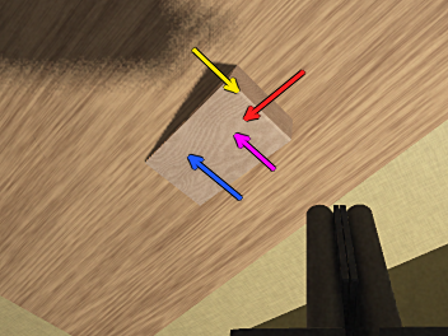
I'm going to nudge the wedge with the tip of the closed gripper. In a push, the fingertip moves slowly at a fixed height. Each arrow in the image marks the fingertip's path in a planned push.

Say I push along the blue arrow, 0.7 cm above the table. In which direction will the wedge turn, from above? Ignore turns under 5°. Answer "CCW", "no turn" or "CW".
CW
